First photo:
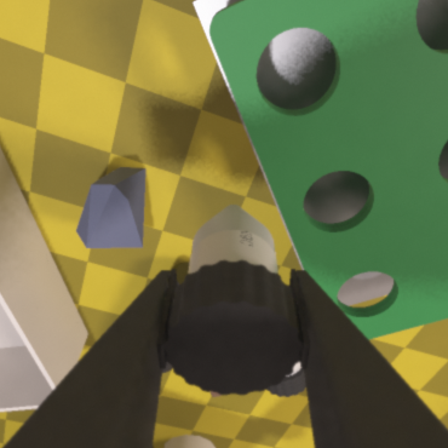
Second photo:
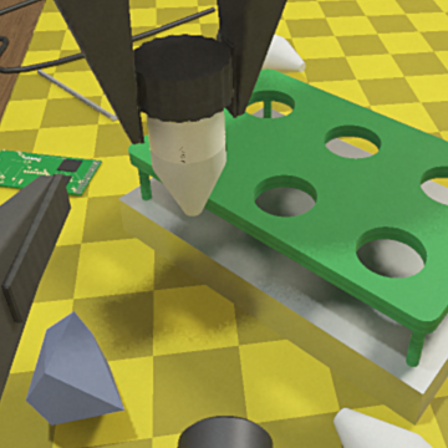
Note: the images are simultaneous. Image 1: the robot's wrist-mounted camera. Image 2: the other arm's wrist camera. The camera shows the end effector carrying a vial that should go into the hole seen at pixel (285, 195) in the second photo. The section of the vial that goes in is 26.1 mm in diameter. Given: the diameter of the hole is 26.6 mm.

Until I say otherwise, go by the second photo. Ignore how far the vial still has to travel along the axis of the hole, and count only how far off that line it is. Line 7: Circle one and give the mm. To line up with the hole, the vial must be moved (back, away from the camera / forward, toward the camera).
Back, away from the camera, 16.4 mm
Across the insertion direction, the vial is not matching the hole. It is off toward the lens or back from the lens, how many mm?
Toward the lens, 16.4 mm.
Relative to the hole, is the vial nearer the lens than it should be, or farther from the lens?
Nearer
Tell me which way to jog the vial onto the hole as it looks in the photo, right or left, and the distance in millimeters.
Right, 36.2 millimeters
